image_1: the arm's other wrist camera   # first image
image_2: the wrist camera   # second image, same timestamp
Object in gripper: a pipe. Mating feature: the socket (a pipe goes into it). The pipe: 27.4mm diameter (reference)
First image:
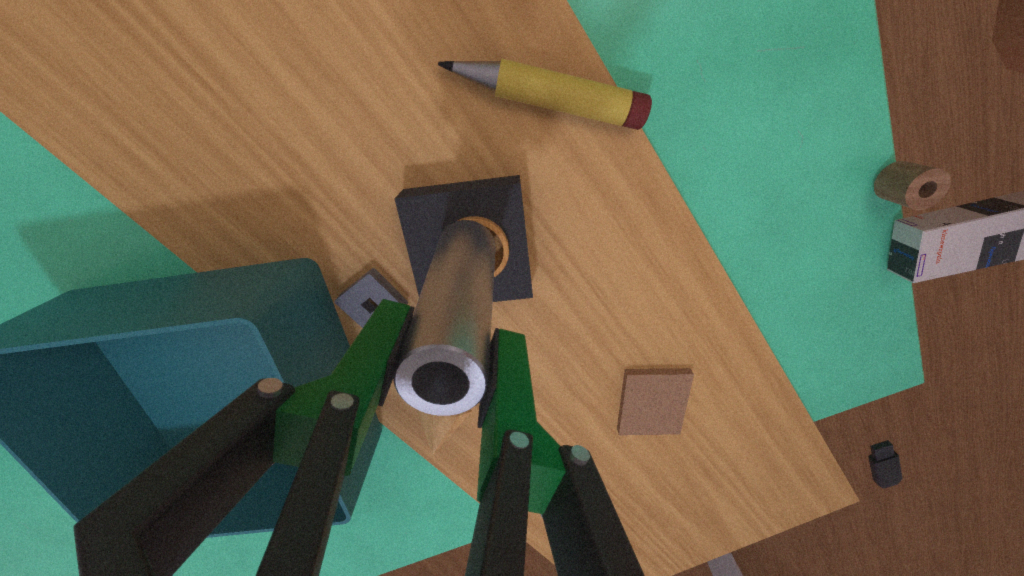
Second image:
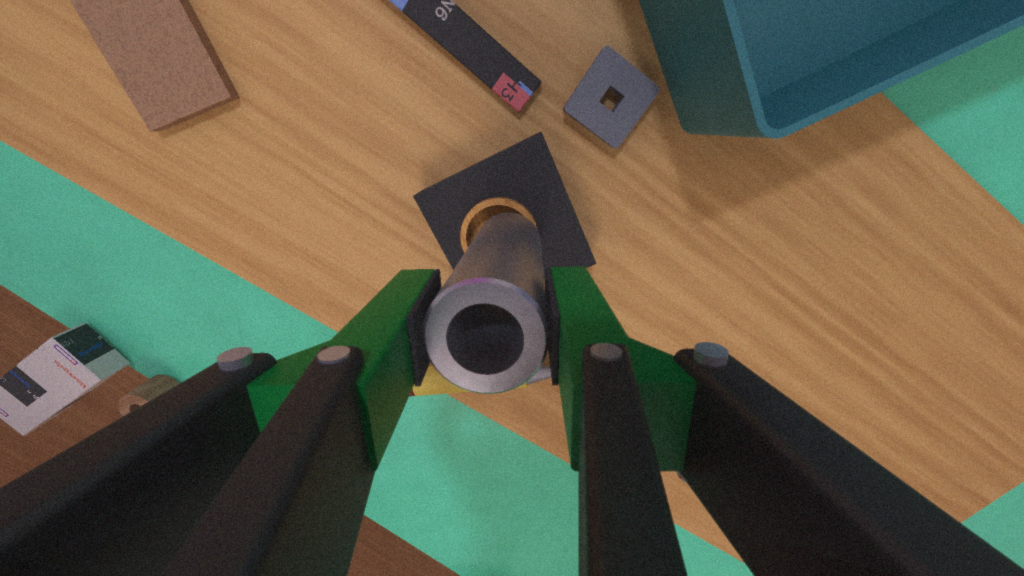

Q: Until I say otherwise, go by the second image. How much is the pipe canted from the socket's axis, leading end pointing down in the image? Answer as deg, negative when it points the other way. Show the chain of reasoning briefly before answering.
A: Leading end at [508, 244]
50 mm back along its center line: [500, 278]
If it were straight, that would be at [504, 286]
The difference has a component of 7.4 px up in the image
At about 2.97 px/mm, that's 7.4 / 2.97 = 2.5 mm
Its rear end leans asin(2.5 / 50) = 3° that way, so its leading end points down in the image
Answer: 3
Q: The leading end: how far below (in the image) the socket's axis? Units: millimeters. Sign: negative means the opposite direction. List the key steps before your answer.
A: Leading end at [508, 244], socket at [499, 238]
Gap along the axis ≈ 1.8 mm
Pushed straight in, it lands at [509, 243]
Its miss has a component of 5.2 px down in the image
Scale that way ≈ 2.26 px/mm
Offset = 5.2 / 2.26 = 2.3 mm
Answer: 2.3
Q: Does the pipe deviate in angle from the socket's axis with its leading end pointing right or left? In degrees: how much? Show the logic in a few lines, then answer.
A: Leading end at [508, 244]
50 mm back along its center line: [500, 278]
If it were straight, that would be at [504, 286]
The difference has a component of 3.7 px left
At about 3.17 px/mm, that's 3.7 / 3.17 = 1.2 mm
Its rear end leans asin(1.2 / 50) = 1° that way, so its leading end points right
Answer: 1° right
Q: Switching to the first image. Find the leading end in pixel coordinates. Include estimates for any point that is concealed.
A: [467, 246]
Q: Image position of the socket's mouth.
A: [474, 252]
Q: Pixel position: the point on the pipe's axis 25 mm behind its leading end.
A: [462, 270]
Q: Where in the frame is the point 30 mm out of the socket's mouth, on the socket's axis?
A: [469, 278]
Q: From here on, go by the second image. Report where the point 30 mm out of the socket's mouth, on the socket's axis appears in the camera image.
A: [494, 258]
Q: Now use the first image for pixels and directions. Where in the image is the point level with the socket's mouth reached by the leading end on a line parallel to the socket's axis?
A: [467, 245]
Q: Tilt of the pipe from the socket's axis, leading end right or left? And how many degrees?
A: 1° left
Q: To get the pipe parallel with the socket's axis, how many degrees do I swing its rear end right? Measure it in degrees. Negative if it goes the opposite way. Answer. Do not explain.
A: -1
